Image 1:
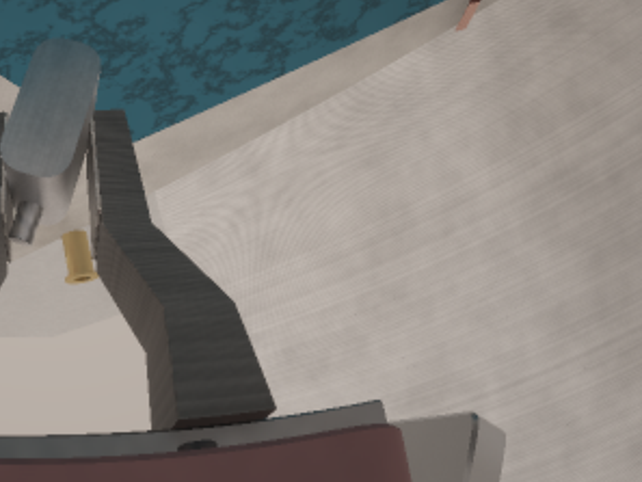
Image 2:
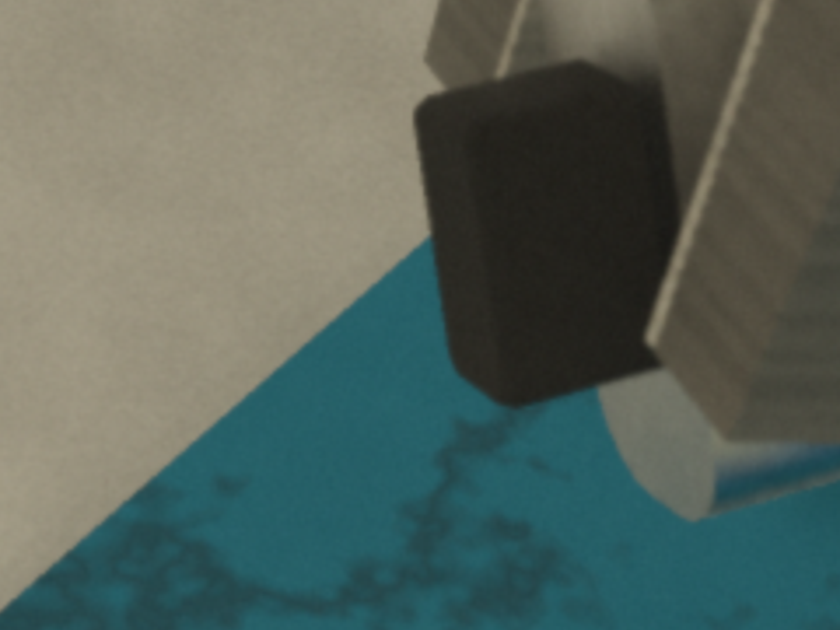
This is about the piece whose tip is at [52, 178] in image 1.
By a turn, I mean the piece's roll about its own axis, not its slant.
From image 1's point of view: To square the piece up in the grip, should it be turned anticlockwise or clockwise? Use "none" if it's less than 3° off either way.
anticlockwise
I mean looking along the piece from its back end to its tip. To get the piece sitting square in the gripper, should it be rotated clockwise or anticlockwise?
anticlockwise
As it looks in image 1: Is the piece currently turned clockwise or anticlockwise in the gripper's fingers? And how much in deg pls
18° clockwise
